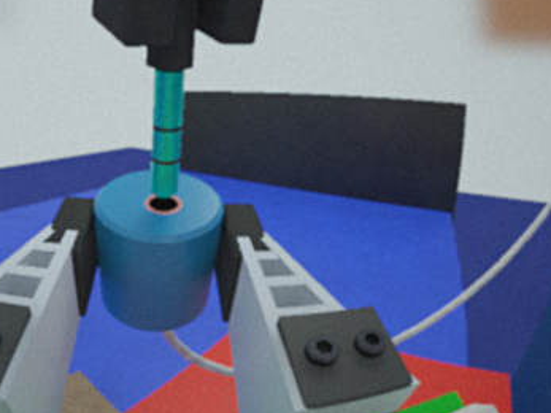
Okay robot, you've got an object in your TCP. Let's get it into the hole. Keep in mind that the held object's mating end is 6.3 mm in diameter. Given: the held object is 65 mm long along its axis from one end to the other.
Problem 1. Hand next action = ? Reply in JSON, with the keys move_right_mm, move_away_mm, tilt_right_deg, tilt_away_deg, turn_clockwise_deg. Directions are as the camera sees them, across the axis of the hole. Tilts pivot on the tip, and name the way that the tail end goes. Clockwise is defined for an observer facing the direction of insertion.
{"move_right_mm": 0.0, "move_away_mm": 0.0, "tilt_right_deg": 0, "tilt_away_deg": 0, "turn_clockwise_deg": 0}
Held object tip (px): [163, 193]
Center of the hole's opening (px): [163, 203]
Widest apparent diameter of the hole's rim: 30 px
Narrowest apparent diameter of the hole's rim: 16 px
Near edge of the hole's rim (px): [163, 212]
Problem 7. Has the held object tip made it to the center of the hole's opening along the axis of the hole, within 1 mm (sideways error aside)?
No
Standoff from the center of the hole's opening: 2.8 mm
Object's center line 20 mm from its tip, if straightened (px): [167, 111]
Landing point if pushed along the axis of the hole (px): [163, 203]
